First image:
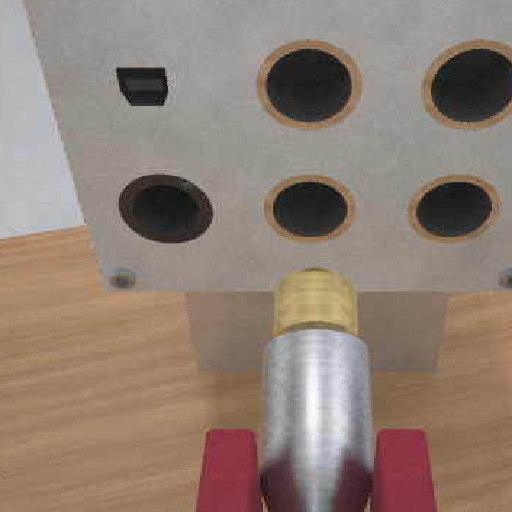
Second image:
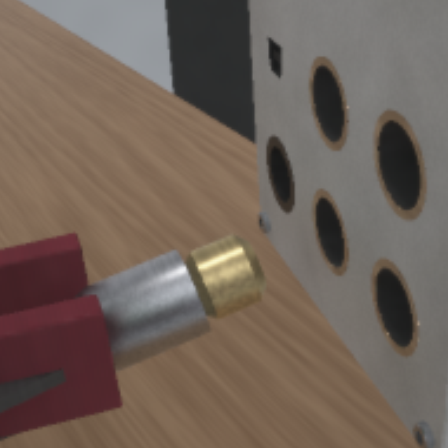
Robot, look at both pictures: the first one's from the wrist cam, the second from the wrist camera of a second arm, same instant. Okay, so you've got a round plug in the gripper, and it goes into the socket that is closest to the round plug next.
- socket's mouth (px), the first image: [309, 210]
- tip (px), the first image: [315, 282]
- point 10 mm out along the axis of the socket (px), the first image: [309, 245]
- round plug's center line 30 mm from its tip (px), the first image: [316, 451]
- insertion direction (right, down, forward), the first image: [0.00, -0.60, 0.80]
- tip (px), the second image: [256, 263]
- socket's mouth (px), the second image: [329, 232]
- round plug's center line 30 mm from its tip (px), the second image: [120, 321]
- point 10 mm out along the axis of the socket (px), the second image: [285, 243]
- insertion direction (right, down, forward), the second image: [0.91, -0.21, 0.34]
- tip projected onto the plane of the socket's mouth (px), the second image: [332, 245]
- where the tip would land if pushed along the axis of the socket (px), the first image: [315, 219]

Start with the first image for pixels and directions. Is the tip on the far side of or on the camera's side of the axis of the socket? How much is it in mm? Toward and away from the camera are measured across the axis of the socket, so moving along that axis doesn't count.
far side, 2.4 mm

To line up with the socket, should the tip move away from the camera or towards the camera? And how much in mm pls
towards, 2.4 mm

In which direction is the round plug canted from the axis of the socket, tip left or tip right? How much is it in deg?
0°

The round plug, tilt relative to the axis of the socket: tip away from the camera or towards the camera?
towards
